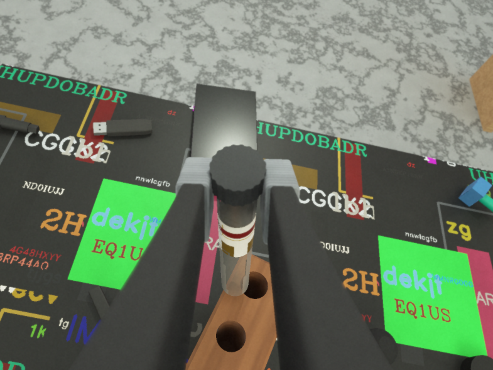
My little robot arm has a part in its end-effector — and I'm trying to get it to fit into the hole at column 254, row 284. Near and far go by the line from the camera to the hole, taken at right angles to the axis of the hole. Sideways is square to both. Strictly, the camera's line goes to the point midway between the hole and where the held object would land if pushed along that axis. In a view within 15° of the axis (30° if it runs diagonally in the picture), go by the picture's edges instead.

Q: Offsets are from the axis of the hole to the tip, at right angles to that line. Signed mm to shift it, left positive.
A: -9.4 mm

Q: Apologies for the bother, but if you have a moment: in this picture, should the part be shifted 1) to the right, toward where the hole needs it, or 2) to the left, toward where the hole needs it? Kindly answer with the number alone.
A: 1

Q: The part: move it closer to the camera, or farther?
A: Farther

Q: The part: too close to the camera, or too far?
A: Too close

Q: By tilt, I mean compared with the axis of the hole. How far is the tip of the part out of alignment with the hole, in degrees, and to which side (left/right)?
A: 5 degrees, right

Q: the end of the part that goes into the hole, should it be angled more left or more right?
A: left

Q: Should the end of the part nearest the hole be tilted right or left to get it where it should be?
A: left
